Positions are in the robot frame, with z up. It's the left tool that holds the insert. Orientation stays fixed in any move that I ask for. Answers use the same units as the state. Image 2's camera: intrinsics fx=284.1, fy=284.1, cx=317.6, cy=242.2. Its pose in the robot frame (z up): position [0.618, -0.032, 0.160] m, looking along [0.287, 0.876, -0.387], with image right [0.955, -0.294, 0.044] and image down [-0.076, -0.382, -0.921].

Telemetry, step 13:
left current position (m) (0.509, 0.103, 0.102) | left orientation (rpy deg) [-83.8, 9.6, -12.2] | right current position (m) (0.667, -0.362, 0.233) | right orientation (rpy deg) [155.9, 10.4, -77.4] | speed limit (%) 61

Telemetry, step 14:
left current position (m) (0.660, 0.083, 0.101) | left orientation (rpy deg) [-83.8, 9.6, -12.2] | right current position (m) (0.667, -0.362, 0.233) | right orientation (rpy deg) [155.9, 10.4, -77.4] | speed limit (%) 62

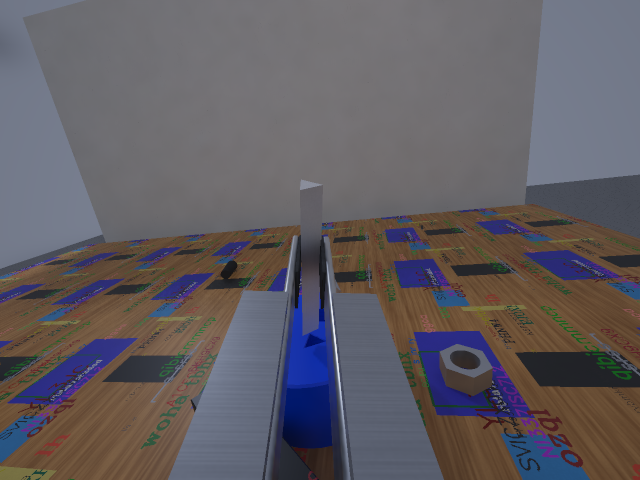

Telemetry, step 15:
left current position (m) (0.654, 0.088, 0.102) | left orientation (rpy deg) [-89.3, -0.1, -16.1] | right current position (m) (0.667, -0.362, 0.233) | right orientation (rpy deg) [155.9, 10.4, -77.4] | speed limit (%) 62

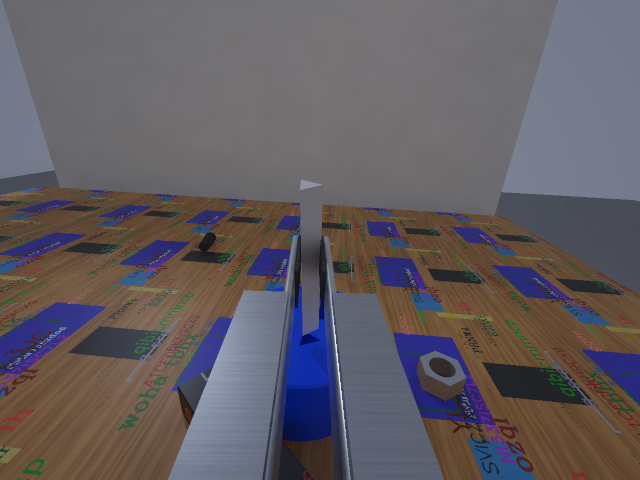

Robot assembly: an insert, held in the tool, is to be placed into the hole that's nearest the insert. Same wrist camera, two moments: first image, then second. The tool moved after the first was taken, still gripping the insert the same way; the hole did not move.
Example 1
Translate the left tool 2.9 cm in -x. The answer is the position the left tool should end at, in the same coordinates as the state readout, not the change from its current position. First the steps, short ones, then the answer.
Now at (0.654, 0.088, 0.102)
Move by (-0.029, 0.000, 0.000)
x: 0.654 - 0.029 = 0.625
y: 0.088 + 0.000 = 0.088
z: 0.102 + 0.000 = 0.102
Final answer: (0.625, 0.088, 0.102)
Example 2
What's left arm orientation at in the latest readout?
[-89.3, -0.1, -16.1]
